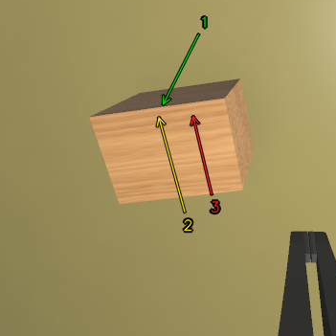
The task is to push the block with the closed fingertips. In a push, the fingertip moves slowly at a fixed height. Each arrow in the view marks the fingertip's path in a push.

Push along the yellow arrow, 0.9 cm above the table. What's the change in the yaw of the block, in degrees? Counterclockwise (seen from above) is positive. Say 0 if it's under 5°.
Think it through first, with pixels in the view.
The push goes from (184, 212) to (159, 117).
In the view, it goes mostly up.
The center of mass is at (185, 135). Projected to the push's height, it's at (194, 125).
The push's line passes left of the center of mass.
Pushing up, left of the center of mass, turns it clockwise.
Answer: -44
